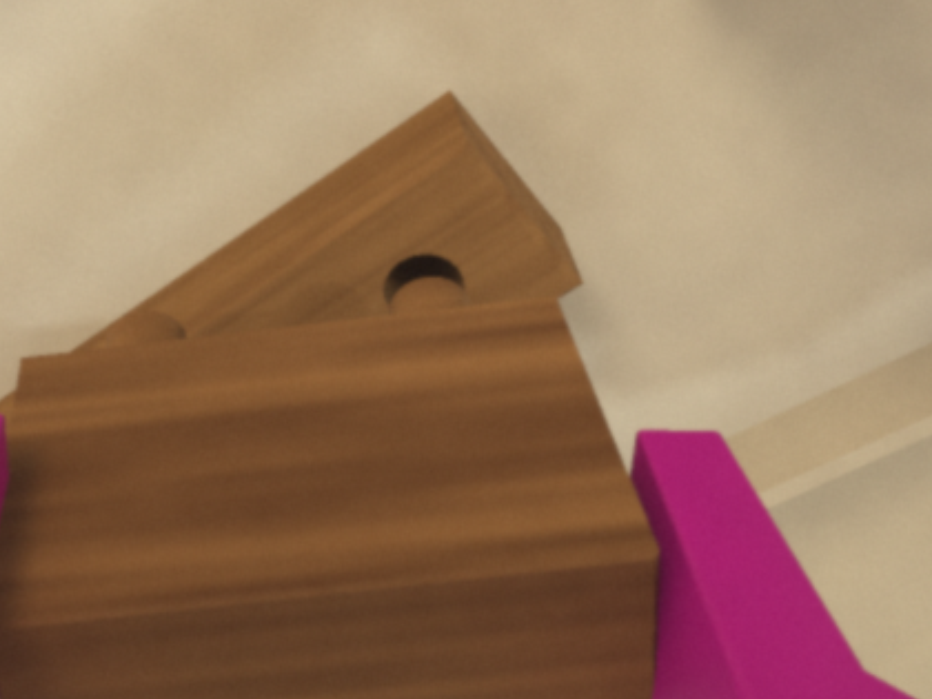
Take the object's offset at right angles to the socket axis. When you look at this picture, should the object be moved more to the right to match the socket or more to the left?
right

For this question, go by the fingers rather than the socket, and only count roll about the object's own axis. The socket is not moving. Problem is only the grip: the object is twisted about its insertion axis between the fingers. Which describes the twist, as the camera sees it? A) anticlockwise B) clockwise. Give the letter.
A

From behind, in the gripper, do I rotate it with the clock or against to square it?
with

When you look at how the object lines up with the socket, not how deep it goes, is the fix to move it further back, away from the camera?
Yes

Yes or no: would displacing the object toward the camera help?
No

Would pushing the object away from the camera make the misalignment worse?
No

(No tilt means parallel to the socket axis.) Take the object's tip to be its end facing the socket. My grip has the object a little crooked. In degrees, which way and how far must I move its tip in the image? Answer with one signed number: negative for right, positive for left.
-3°

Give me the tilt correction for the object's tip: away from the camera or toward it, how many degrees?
Away from the camera, 4°

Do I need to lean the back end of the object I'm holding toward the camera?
Yes.

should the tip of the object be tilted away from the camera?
yes

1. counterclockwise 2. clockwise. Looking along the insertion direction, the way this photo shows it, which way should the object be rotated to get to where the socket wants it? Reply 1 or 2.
1
